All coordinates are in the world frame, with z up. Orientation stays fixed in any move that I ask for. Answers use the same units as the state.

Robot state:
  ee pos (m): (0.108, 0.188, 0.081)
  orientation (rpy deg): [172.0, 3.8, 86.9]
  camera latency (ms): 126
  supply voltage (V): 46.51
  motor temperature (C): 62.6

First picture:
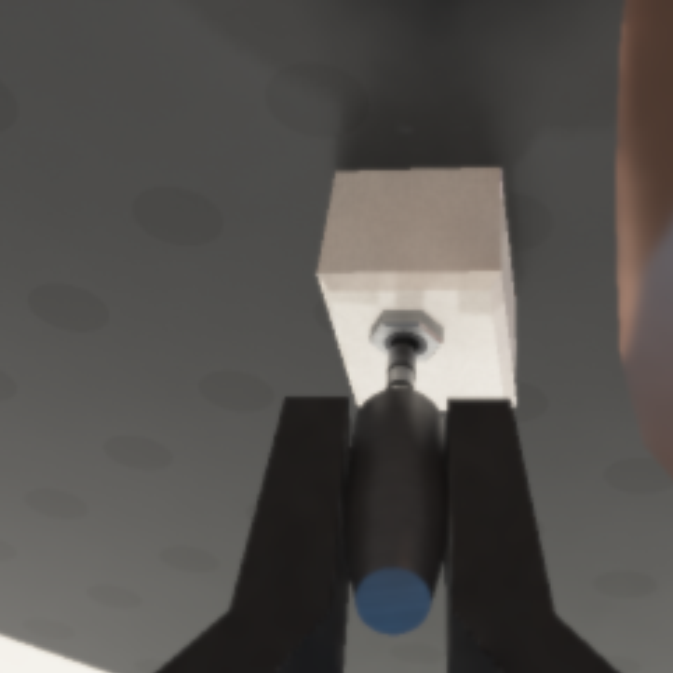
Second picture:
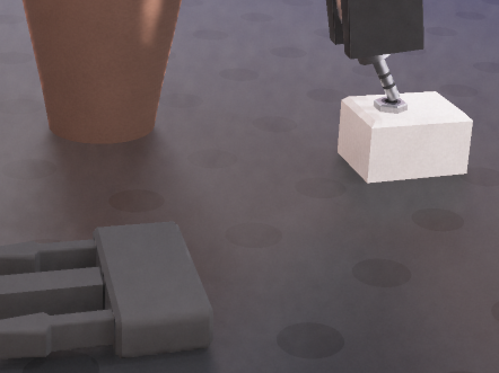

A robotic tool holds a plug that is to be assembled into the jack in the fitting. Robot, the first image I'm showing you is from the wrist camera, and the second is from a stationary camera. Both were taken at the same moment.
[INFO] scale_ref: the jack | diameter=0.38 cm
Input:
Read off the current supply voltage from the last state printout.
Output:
46.51 V

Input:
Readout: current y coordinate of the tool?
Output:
0.188

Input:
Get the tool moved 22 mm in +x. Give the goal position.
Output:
(0.130, 0.188, 0.081)

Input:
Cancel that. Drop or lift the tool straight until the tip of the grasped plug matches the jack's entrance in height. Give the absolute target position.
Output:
(0.108, 0.188, 0.080)
